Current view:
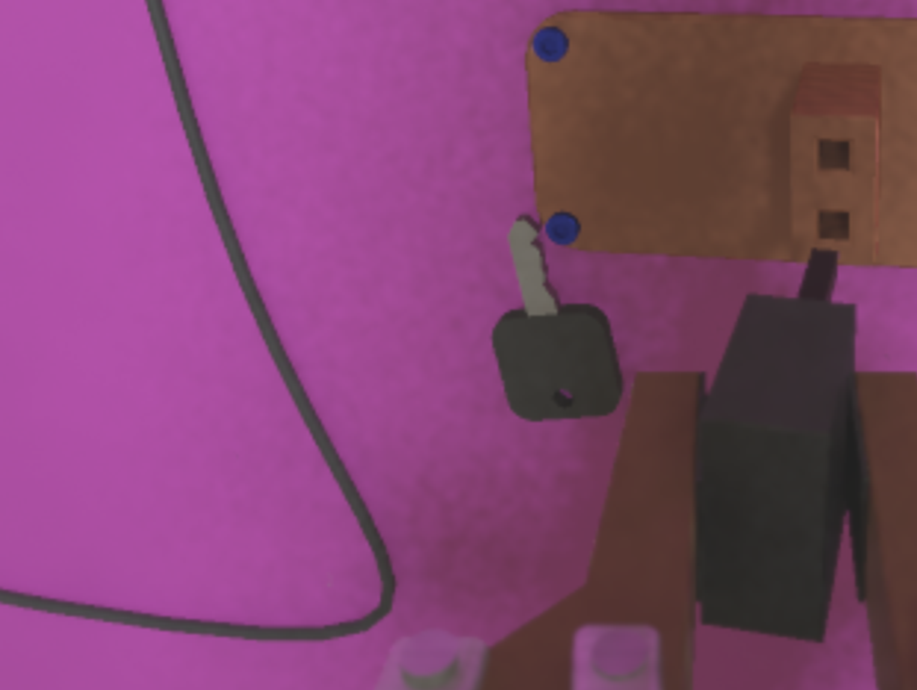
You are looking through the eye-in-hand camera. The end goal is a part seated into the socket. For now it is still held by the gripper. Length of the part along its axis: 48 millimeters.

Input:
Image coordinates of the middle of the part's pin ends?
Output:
(823, 300)
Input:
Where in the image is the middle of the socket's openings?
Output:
(833, 192)
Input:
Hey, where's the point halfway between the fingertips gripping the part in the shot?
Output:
(776, 429)
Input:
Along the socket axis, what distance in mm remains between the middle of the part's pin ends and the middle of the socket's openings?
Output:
24 mm
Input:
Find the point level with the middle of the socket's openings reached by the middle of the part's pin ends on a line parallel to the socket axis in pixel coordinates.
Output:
(833, 221)
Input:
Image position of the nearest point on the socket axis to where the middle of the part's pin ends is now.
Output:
(823, 268)
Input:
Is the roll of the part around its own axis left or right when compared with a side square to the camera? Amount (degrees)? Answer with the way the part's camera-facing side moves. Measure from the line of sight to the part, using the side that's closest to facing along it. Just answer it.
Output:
12 degrees left
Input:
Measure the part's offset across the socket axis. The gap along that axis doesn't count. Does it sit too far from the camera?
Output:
Yes.
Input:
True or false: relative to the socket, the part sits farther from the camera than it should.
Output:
True
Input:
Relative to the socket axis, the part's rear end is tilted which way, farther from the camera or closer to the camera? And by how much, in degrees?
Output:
1 degree closer
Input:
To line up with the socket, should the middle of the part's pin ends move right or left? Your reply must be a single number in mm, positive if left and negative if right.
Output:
+1
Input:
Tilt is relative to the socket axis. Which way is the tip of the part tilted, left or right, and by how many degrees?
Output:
Right, 4 degrees
